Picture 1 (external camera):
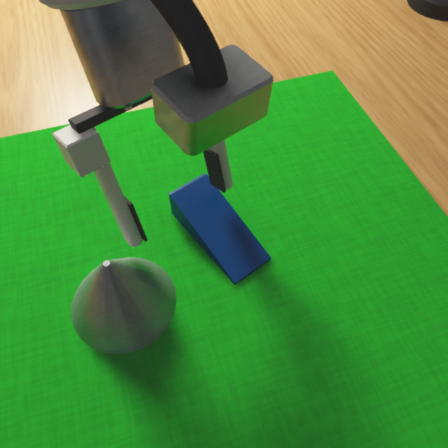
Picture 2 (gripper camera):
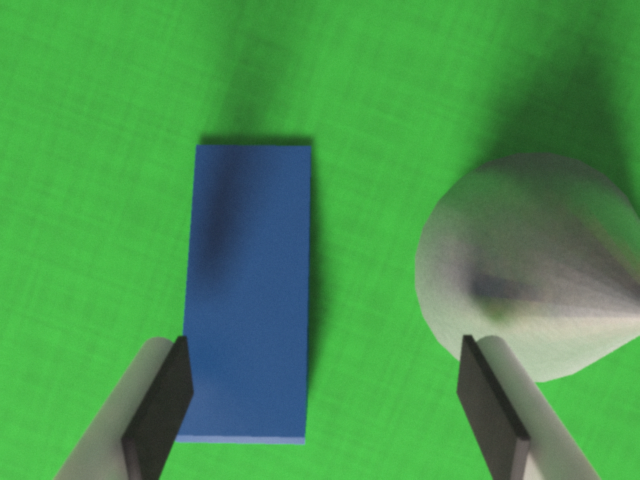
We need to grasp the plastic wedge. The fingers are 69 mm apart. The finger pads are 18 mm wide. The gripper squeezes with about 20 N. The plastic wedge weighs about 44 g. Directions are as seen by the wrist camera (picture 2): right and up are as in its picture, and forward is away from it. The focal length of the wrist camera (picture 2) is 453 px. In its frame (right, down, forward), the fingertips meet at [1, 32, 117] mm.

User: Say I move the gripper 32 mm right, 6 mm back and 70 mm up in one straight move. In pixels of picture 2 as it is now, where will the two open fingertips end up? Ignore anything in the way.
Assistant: [315, 87] and [598, 84]

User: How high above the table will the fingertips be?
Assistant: 36 mm

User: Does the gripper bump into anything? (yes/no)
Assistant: yes
